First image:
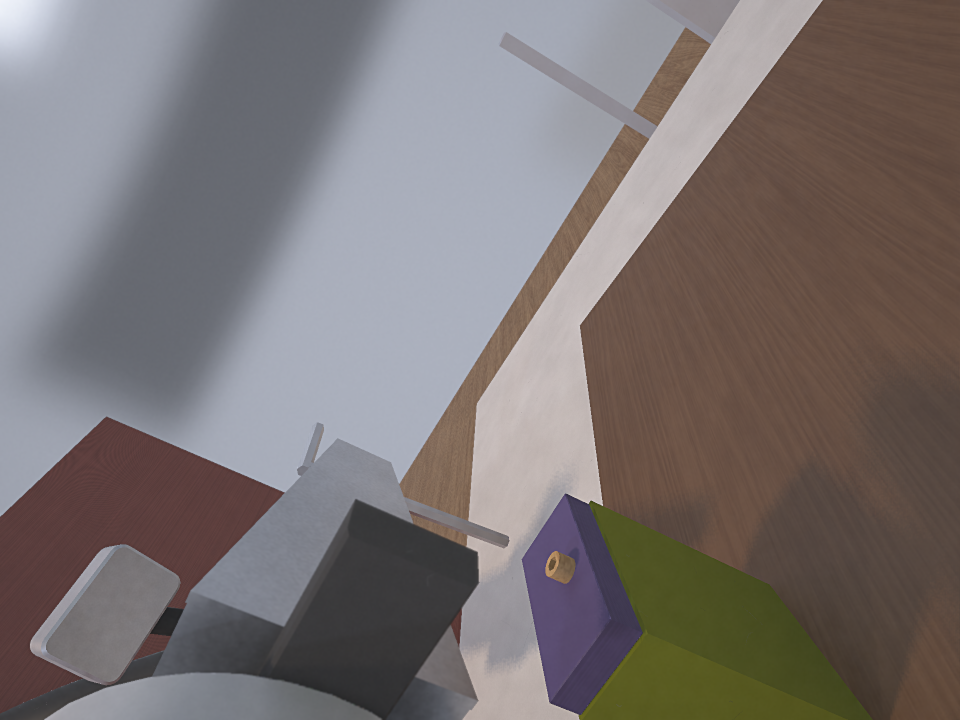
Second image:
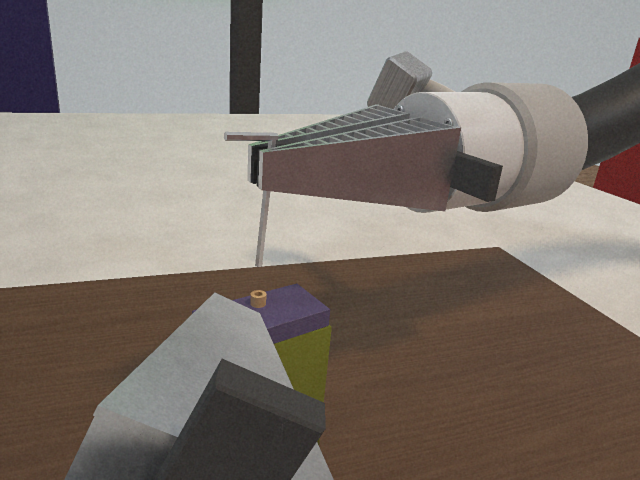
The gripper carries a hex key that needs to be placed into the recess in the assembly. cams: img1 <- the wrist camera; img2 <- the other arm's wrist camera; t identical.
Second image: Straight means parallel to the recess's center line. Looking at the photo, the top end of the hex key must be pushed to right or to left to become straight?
left
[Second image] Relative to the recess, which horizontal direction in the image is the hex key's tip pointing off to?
Left
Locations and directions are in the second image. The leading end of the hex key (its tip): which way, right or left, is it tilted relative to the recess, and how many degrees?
Left, 4°
